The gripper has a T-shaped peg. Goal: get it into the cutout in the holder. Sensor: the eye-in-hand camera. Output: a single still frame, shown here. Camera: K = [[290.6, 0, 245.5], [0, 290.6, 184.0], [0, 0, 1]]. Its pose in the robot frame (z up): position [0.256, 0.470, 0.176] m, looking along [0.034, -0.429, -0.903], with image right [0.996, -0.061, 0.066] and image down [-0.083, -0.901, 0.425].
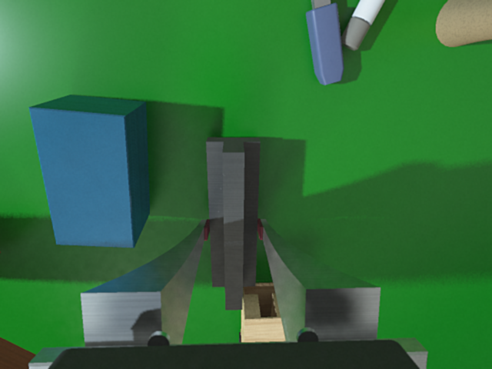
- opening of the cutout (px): [266, 299]
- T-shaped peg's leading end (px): [233, 292]
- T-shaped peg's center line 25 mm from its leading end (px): [233, 264]
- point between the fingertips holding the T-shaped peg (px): [233, 224]
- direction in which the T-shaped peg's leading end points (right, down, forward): [-0.01, 0.92, 0.40]
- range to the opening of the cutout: 23.2 cm
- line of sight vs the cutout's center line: 44°
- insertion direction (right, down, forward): [-0.02, 0.91, 0.42]
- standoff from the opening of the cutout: 11.0 mm
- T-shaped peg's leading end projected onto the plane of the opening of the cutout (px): [233, 303]
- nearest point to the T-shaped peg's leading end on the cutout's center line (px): [266, 288]
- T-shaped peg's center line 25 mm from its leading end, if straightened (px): [233, 264]
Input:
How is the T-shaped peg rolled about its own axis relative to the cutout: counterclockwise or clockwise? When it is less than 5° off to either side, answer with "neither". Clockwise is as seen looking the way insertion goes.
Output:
neither
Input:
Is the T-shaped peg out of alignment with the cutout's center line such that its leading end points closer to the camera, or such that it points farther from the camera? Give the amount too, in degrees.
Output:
2° closer
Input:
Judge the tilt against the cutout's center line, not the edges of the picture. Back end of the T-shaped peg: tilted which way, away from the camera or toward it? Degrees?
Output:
Away from the camera, 2°
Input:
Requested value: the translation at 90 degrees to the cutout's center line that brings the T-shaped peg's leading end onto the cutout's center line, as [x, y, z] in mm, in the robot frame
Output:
[23.9, -1.9, -3.0]
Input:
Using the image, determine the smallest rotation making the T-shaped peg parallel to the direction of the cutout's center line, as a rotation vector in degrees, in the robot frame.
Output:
[2, 0, 0]
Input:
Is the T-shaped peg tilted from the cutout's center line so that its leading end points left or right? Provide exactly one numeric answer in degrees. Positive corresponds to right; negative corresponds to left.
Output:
0
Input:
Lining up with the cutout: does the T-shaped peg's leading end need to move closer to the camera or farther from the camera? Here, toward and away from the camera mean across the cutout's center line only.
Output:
farther
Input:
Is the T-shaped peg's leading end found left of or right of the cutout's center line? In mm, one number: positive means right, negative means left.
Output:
-23.5
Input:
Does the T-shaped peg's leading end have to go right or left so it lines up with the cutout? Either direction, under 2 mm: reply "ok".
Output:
right
